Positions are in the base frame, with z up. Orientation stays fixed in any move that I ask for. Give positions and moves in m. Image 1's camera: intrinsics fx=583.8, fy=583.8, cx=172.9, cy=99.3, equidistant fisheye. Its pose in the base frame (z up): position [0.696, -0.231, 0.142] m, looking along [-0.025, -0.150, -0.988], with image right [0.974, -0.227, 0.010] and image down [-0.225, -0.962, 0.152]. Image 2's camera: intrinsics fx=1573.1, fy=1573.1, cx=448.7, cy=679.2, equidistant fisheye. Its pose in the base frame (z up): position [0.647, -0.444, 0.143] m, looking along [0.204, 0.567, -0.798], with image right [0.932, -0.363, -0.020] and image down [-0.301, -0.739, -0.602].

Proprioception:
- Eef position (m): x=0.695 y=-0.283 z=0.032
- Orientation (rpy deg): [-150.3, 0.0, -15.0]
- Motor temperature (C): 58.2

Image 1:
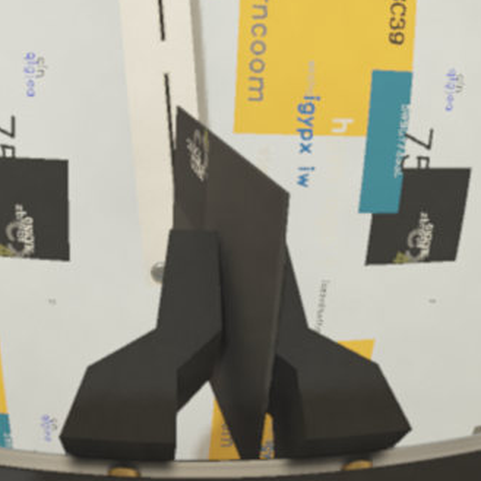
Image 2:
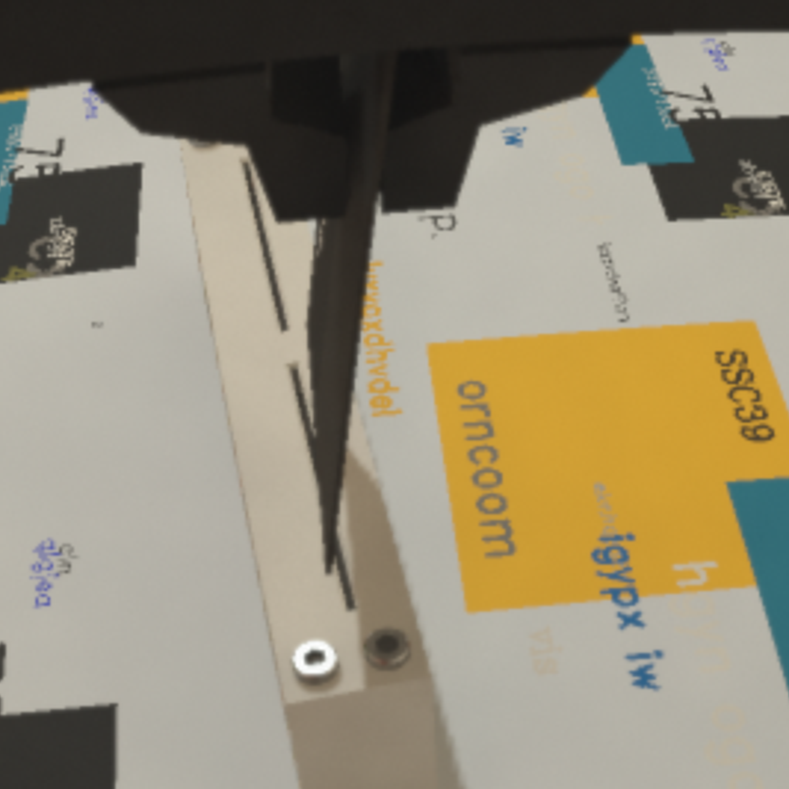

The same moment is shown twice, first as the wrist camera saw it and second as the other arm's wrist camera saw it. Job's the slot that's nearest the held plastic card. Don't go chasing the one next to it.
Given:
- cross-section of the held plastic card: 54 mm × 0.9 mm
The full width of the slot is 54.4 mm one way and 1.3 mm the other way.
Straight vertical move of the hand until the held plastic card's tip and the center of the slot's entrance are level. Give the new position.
x=0.695 y=-0.283 z=0.017
